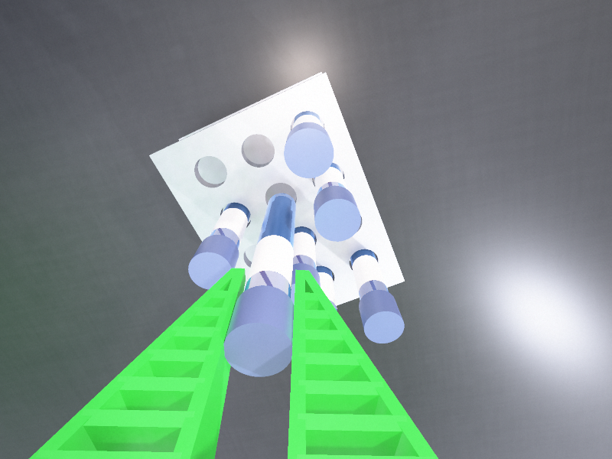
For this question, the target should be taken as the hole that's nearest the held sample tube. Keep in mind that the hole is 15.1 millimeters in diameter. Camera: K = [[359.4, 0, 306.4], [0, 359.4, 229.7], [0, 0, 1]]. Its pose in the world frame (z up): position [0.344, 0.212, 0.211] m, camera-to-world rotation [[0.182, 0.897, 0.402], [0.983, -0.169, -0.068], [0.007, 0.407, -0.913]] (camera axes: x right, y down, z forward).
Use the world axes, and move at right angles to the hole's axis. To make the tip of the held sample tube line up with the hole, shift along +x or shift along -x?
-x

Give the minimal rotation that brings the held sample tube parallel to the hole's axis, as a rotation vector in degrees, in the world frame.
[0, 0, 0]

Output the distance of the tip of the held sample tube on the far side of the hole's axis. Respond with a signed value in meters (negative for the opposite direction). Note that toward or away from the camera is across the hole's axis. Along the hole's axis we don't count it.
0.0011

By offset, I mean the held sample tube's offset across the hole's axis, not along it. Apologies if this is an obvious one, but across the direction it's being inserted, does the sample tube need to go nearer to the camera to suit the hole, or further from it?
nearer

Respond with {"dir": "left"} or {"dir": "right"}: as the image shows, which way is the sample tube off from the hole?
{"dir": "right"}

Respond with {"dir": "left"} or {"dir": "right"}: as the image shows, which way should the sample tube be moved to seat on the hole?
{"dir": "left"}

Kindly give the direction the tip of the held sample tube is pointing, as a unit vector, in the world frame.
[0.00, 0.00, -1.00]

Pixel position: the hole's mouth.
[281, 198]

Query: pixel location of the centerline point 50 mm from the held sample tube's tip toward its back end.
[273, 257]

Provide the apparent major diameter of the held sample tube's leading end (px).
25 px

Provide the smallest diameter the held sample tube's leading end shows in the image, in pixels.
24 px

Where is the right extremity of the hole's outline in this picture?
[296, 200]

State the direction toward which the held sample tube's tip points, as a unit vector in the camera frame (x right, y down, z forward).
[-0.01, -0.41, 0.91]

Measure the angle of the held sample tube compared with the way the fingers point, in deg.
9 degrees

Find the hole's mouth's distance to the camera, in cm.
17.3 cm

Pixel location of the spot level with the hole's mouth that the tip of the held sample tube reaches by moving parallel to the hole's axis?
[282, 200]

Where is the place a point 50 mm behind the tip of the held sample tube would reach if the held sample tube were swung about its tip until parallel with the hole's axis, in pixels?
[273, 257]

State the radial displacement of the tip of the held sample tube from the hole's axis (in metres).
0.0015 m
